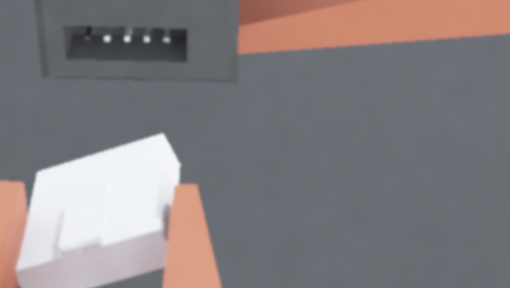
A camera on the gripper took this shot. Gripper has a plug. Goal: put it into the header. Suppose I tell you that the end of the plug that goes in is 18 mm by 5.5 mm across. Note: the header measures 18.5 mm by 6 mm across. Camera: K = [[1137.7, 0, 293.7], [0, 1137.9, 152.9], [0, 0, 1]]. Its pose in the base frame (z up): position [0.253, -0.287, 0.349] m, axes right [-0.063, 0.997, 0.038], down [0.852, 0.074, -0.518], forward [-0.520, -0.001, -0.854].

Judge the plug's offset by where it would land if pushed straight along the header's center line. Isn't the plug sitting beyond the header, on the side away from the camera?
Yes
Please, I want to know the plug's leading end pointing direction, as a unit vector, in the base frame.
[-0.94, -0.08, -0.34]
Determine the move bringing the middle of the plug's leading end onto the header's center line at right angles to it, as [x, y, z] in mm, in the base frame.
[-0.7, -0.1, 1.8]
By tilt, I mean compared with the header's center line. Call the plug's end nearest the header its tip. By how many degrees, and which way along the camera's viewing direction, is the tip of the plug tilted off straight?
2° toward the camera
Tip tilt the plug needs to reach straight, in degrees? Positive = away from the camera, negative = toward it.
+2°
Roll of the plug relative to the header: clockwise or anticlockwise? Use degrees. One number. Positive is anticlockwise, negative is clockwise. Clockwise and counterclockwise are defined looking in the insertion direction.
22
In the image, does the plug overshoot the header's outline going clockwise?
No.
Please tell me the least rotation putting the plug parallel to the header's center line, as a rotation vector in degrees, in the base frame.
[0, -2, 0]
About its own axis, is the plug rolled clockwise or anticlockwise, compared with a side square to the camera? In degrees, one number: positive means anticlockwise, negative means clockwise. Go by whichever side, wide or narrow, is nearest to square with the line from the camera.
31
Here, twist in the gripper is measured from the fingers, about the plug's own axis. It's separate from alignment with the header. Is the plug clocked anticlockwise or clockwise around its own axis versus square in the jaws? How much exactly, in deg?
22° anticlockwise
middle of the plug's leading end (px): (108, 167)
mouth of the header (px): (126, 44)
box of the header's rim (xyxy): [63, 25, 187, 62]
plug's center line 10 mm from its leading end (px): (101, 217)
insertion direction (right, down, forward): [-0.03, -0.60, 0.80]
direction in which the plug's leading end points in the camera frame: [-0.04, -0.63, 0.78]
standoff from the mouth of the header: 27.9 mm
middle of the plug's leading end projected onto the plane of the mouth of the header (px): (126, 55)
